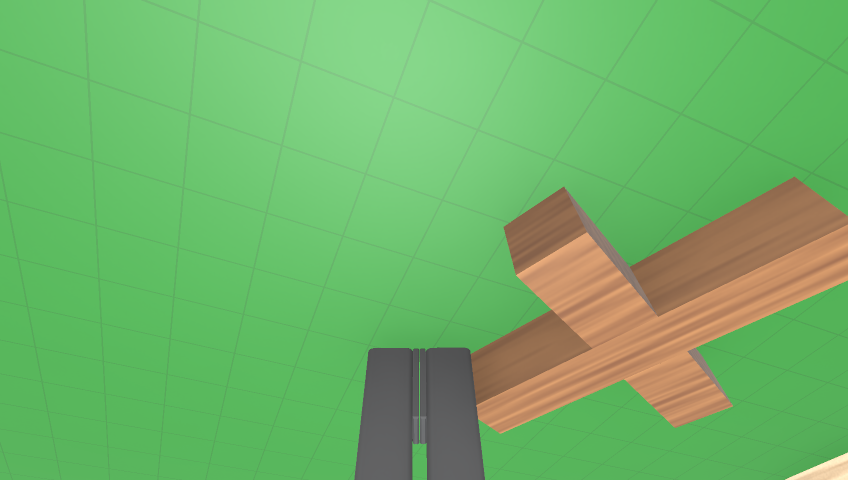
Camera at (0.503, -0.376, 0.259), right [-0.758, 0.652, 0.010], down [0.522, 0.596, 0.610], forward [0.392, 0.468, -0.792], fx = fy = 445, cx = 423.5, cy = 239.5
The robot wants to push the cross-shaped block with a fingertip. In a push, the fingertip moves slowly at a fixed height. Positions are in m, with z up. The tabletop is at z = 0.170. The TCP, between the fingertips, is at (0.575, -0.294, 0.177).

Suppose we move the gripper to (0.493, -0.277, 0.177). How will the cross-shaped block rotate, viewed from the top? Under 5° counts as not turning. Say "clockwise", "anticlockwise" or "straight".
clockwise

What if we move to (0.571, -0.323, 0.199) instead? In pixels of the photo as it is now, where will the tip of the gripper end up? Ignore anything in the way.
(346, 375)

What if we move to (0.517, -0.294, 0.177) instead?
(597, 264)
